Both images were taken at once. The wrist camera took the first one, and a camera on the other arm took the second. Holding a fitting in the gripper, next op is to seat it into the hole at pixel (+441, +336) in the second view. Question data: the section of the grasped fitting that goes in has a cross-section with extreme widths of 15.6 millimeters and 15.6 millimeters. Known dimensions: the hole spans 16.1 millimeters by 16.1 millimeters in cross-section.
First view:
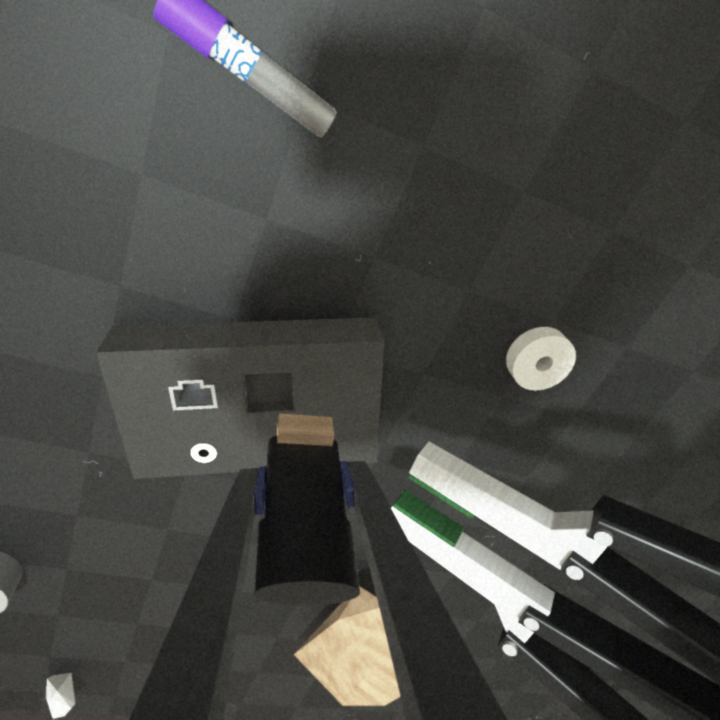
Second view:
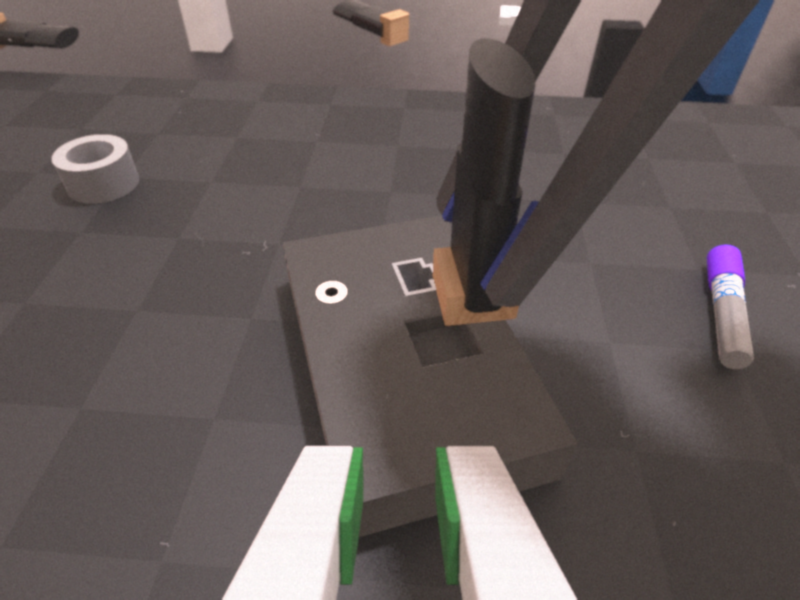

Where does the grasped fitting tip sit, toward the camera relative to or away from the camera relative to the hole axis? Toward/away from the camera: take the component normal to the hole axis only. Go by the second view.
Toward
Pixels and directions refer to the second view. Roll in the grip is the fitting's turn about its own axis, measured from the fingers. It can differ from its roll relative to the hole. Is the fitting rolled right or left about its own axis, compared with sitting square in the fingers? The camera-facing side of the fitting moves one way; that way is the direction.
Left
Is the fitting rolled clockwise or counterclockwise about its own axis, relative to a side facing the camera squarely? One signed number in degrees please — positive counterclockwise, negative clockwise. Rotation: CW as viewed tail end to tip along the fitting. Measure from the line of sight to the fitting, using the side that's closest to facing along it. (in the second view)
17
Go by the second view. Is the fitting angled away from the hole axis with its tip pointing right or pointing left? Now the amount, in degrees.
Right, 1 deg
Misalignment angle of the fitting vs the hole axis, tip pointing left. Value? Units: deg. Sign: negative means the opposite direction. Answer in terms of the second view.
-1
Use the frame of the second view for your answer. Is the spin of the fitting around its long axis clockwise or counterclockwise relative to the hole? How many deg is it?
Clockwise, 9 deg
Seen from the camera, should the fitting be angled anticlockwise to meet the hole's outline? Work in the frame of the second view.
Yes
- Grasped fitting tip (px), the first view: (302,434)
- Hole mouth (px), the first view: (268,393)
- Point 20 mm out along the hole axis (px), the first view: (267,432)
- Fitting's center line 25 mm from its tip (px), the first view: (304,498)
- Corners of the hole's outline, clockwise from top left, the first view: (242,375), (291,373), (293,411), (247,413)
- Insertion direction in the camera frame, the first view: [-0.12, -0.53, 0.84]
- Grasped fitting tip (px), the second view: (472,298)
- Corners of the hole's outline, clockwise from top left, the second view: (404,321), (459,310), (481,352), (422,366)
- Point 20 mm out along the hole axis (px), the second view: (447,282)
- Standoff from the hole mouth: 24.2 mm
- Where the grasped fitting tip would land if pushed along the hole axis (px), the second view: (462,365)
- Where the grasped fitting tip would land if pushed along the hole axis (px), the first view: (300,387)
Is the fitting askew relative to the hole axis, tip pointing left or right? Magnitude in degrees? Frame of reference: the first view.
0 deg
